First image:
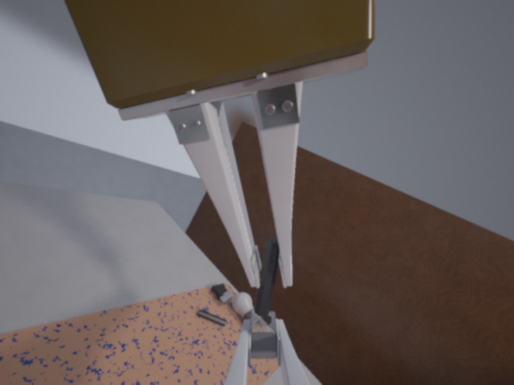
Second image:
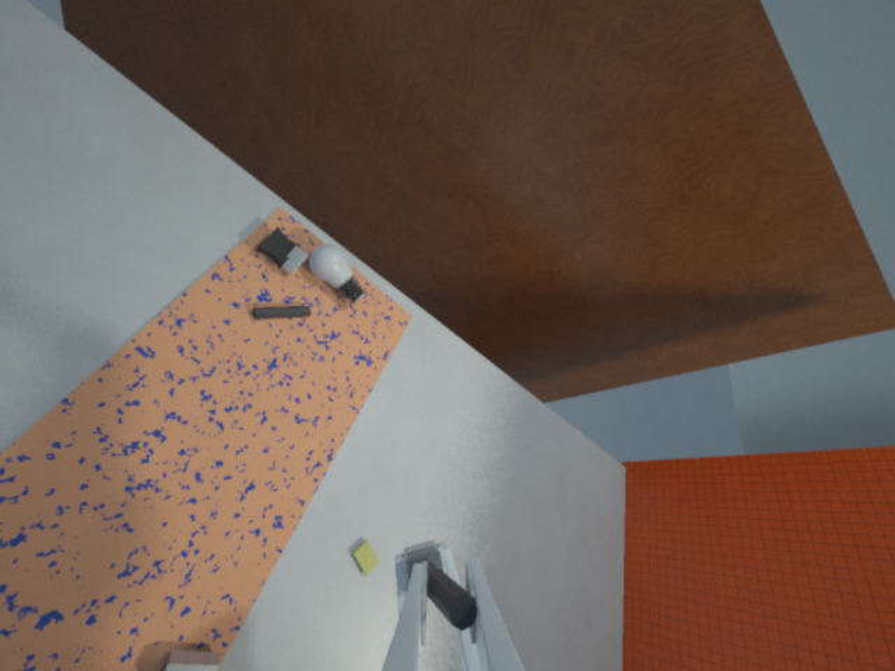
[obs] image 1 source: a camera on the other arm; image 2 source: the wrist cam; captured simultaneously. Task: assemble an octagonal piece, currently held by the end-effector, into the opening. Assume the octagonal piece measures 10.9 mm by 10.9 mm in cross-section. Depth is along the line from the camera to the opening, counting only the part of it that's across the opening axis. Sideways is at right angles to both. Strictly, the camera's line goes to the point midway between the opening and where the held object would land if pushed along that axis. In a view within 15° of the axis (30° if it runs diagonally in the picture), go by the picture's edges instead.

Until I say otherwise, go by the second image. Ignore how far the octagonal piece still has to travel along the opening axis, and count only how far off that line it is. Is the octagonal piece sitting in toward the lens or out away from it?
in
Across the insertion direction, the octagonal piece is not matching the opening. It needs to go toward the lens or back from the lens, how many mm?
Back from the lens, 3.5 mm.
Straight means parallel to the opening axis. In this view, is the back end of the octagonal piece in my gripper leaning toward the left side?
No
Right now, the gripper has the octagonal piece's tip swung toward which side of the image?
Left
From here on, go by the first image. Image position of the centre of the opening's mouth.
(263,319)
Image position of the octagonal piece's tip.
(261,311)
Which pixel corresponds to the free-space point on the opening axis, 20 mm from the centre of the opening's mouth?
(263,294)
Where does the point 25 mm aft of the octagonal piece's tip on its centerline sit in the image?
(267,279)
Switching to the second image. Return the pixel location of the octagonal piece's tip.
(423,571)
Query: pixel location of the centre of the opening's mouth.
(426,574)
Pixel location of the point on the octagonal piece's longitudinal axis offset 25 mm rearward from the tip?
(438,586)
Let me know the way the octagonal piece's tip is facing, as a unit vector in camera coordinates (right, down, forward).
[-0.33, 0.31, 0.89]
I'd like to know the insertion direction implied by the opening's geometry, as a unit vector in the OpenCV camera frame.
[-0.17, 0.28, 0.94]
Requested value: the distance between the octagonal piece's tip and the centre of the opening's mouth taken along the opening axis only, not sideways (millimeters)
4.4
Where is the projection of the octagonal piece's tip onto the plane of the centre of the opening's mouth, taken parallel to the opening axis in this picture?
(422,568)
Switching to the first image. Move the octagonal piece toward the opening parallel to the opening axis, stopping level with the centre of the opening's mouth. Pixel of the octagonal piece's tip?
(261,316)
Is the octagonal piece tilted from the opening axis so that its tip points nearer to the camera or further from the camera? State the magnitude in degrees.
0°
